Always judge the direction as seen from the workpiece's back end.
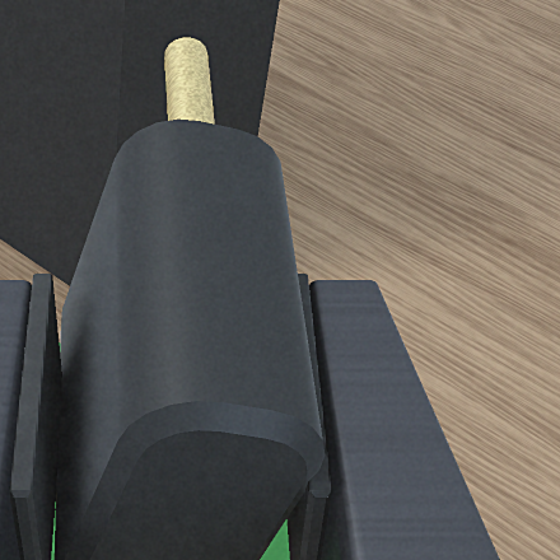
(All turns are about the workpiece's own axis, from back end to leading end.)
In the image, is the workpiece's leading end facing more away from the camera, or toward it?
Away

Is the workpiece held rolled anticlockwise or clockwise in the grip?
Clockwise

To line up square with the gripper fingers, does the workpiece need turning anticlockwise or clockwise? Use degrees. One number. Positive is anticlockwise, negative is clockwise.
17
